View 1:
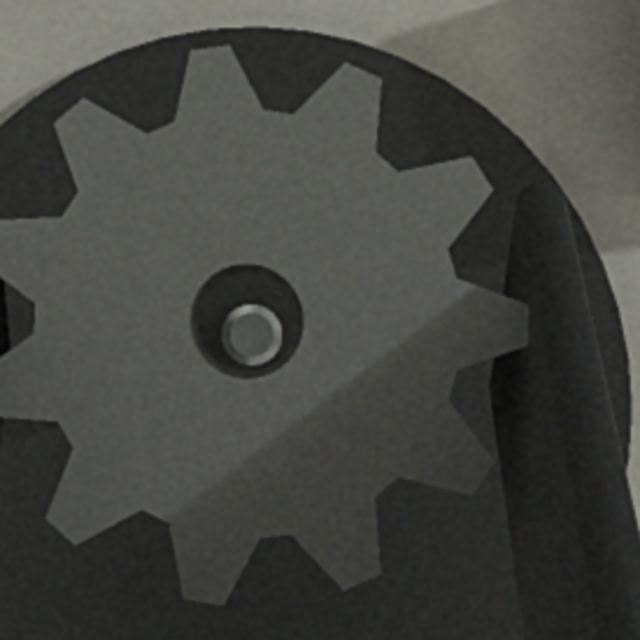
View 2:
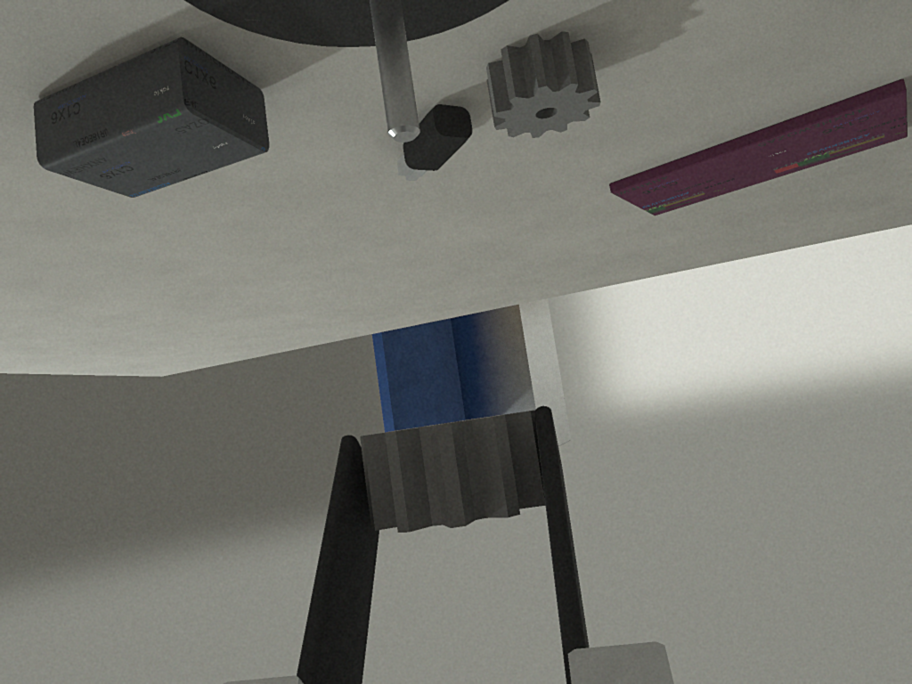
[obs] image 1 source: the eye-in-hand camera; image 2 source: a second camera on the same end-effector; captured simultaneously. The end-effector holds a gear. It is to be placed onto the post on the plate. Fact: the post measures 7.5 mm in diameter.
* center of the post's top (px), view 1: [251, 334]
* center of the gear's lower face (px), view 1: [247, 322]
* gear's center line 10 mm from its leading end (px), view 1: [246, 321]
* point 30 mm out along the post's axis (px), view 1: [252, 336]
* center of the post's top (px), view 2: [404, 137]
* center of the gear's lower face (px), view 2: [449, 422]
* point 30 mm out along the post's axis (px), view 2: [422, 261]
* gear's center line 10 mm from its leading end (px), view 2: [455, 468]
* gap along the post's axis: 67 mm
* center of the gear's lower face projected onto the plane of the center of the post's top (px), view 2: [408, 138]
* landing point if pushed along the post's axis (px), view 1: [248, 324]

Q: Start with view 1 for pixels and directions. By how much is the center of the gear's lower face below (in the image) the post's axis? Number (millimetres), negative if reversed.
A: -1

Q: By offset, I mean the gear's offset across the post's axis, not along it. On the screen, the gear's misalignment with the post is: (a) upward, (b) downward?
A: (a) upward

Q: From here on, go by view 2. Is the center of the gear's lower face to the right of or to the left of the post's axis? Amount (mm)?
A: 1 mm right

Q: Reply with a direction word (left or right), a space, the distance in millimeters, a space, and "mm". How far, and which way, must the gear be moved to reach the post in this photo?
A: left 1 mm

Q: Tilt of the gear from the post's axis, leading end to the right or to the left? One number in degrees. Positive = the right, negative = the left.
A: 0.0
